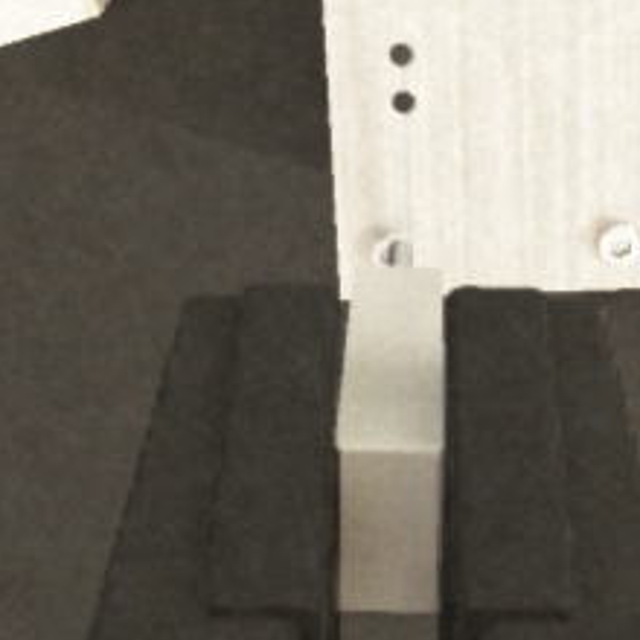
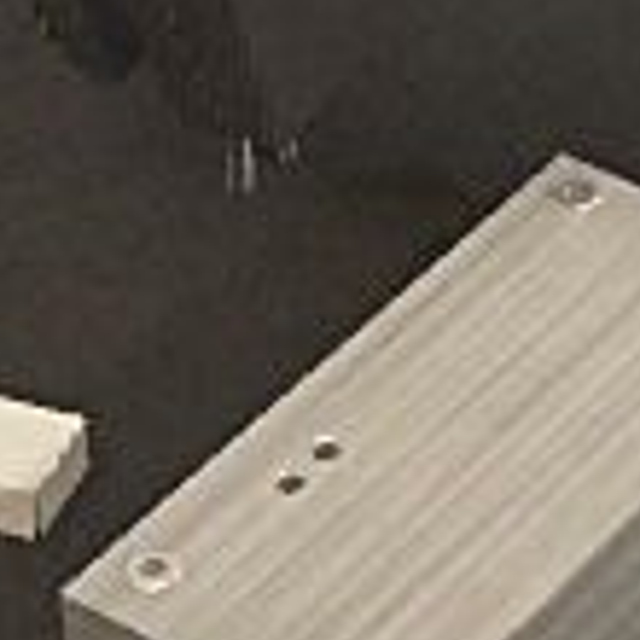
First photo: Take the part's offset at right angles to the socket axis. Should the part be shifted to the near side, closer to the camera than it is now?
Yes

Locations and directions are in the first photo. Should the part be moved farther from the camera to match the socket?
No
